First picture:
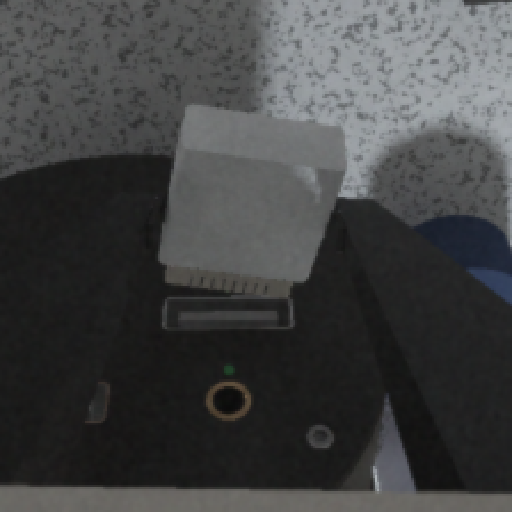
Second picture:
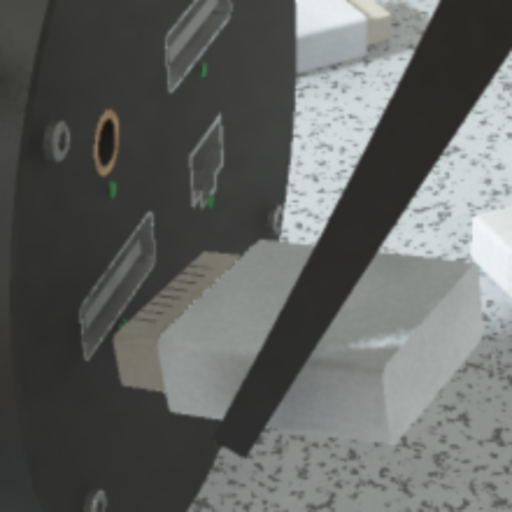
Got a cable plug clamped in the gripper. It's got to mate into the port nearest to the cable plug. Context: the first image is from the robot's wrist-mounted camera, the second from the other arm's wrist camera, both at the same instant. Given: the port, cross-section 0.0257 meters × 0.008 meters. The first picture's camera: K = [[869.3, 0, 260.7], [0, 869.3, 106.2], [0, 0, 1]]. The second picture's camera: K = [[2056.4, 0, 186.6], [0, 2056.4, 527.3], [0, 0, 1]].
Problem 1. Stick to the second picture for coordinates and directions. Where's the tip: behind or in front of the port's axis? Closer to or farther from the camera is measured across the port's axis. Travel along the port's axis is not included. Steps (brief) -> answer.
The second picture: tip at (163, 316), port at (118, 284)
The first picture: tip at (227, 276), port at (228, 312)
Let g be the gap along the axis, d the offset away from the second picture's camera, and s the offset downward in the second picture
s ≈ 3.5 mm
In the second picture it looks 6.7 mm out along the axis: 0.94 g + 0.35 d = 6.7
In the first picture it looks -0.2 mm across the axis (right is positive): -0.83 d + 0.56 s = -0.2
Solving: g = 6.2 mm, d = 2.6 mm
Answer: behind

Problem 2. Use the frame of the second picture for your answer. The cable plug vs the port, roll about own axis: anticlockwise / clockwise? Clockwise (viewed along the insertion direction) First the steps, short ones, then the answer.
Across its tip, its midline runs from (159, 291) to (168, 341)
Matched to the port, that would run from (158, 292) to (169, 341)
So it's rolled about 2° clockwise
Answer: clockwise

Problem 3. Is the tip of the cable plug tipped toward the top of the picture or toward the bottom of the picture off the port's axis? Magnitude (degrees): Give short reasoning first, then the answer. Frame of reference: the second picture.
Tip at (163, 316)
30 mm back along its center line: (360, 342)
If it were straight, that would be at (375, 349)
The difference has a component of 5.2 px toward the top of the picture
At about 7.68 px/mm, that's 5.2 / 7.68 = 0.7 mm
Its rear end leans asin(0.7 / 30) = 1° that way, so its tip points toward the bottom of the picture
Answer: down, 1°

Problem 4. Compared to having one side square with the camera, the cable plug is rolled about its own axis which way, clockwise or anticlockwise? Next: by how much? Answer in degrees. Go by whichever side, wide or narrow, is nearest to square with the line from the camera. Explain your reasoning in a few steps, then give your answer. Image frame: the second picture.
Across its tip, its midline runs from (159, 291) to (168, 341)
Square to the camera, that would run from (167, 288) to (160, 345)
So it's rolled about 32° anticlockwise
Answer: anticlockwise, 32°

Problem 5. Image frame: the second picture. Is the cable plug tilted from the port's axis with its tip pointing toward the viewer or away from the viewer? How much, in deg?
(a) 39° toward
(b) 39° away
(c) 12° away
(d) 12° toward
c

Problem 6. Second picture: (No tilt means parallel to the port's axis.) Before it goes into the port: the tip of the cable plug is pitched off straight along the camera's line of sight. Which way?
Away from the lens

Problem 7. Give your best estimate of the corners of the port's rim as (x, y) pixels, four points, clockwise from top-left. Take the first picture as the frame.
(166, 298), (288, 297), (291, 327), (164, 328)

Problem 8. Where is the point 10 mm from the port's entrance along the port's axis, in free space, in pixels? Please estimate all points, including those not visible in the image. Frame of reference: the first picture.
(228, 278)

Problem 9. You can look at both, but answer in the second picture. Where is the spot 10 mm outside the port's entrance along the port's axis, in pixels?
(187, 294)

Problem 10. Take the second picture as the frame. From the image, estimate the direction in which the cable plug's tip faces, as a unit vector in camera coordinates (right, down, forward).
[-0.85, -0.16, 0.49]

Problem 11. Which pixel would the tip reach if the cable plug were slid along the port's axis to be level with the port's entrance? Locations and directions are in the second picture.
(121, 310)

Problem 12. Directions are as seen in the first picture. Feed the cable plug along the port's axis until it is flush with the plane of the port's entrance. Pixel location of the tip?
(227, 297)

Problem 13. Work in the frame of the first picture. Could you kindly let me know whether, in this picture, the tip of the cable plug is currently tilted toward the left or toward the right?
The tip is tilted toward the left.

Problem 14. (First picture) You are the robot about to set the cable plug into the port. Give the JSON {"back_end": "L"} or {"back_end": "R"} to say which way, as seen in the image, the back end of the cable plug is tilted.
{"back_end": "R"}
